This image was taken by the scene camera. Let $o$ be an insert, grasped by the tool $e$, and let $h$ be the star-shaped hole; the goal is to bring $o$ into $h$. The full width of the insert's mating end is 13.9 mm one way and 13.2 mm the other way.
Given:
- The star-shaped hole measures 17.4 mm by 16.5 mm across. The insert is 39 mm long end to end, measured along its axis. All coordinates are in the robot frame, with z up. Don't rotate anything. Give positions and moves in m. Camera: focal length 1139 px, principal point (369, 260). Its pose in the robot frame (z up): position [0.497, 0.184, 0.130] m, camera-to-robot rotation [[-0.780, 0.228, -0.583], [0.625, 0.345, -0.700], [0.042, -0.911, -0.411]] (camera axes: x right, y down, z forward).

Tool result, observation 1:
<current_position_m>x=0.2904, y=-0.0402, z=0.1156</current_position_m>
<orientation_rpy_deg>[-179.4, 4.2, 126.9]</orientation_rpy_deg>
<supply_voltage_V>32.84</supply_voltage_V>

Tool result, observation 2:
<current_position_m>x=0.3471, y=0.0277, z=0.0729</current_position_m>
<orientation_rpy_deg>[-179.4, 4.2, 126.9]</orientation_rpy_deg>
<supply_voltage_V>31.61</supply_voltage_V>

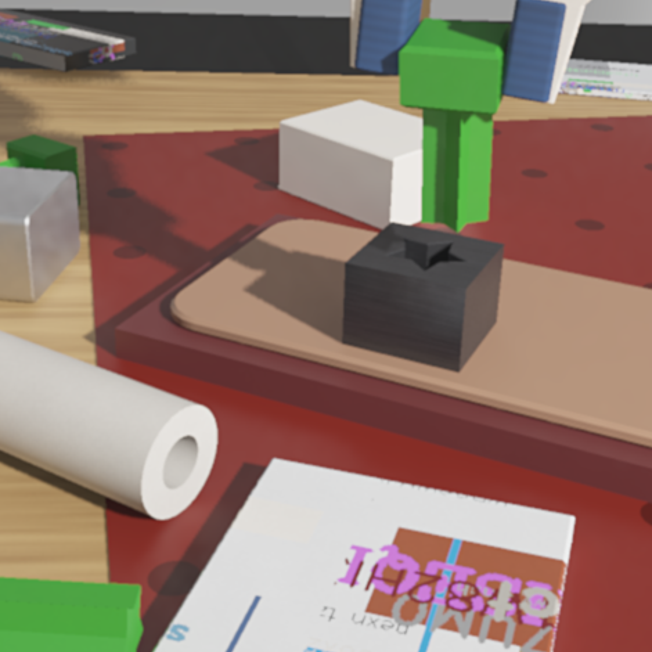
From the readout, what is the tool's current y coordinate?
0.0277 m
